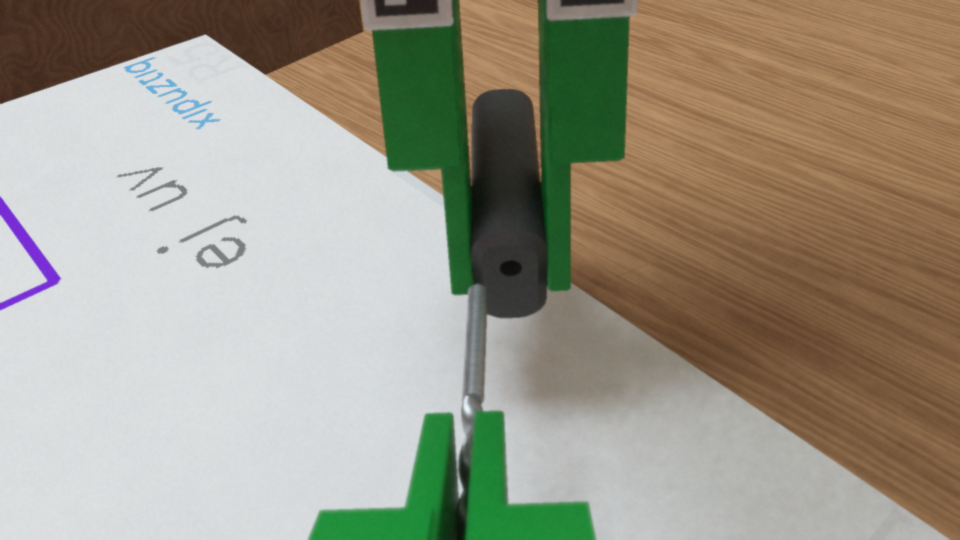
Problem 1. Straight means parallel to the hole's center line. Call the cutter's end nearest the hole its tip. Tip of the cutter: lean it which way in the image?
Left
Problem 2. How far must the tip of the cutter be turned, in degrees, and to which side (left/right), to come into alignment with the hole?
2 degrees, left
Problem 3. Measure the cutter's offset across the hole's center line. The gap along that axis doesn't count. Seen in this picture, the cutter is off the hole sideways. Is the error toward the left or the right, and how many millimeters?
Toward the left, 7.3 mm
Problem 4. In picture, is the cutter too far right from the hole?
No
